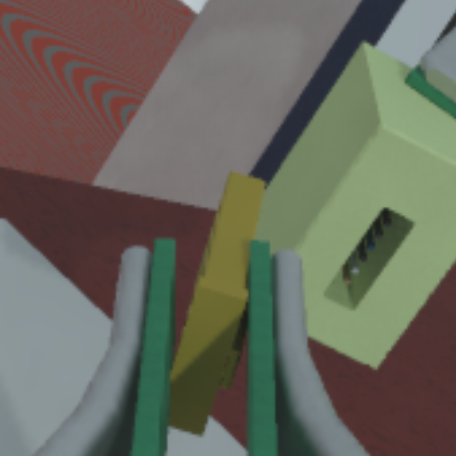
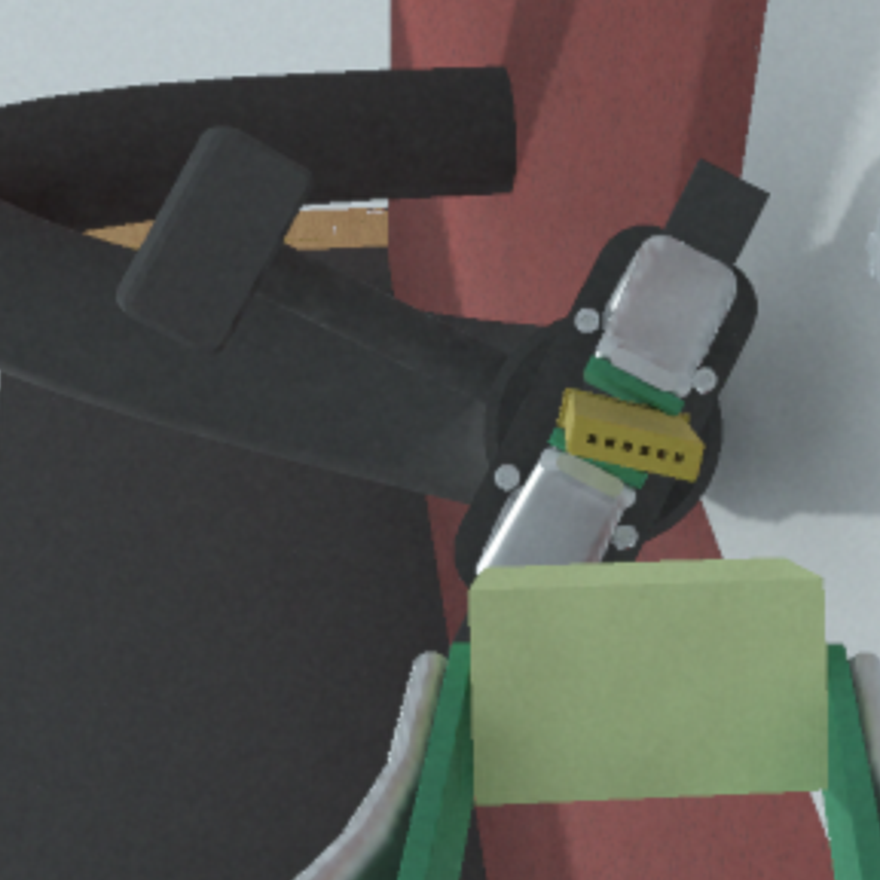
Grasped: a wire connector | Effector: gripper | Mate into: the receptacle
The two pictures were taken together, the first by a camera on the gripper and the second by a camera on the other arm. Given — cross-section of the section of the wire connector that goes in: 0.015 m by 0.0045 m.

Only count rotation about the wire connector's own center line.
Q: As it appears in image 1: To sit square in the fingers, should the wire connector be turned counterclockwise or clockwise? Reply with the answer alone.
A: counterclockwise

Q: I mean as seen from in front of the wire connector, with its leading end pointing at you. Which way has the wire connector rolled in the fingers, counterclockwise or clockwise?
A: counterclockwise

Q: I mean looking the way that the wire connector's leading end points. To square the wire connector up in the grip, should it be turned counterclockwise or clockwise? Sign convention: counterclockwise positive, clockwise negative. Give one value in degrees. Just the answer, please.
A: 15

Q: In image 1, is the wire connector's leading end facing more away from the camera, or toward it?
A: away

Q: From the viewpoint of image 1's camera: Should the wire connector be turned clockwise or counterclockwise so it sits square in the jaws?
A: counterclockwise
